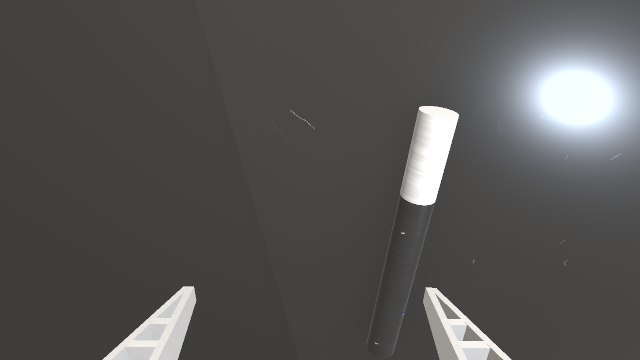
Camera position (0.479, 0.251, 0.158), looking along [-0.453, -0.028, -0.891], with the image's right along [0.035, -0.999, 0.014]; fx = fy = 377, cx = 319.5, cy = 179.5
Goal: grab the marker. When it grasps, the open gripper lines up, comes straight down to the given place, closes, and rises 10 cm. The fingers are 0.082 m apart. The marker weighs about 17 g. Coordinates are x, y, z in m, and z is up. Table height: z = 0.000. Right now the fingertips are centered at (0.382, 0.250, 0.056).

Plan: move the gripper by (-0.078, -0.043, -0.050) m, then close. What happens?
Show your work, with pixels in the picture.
Open fingertips: (312, 333) and (454, 334)
Their height above the table: 0.006 m
Way in: clear.
The fingers overlap it by 0.010 m from their tips.
Width at the pads: 0.016 m
Once gripped, the pads press on it head-on.
Weight: about 17 g
Center of mass: (404, 248), 0.063 m horizontally from the middle of where it's gripped
The pads can hold that.
Answer: It's held firmly, and lifts cleanly.

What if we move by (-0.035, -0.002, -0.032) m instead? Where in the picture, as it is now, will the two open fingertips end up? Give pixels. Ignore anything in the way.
(226, 300) and (399, 301)
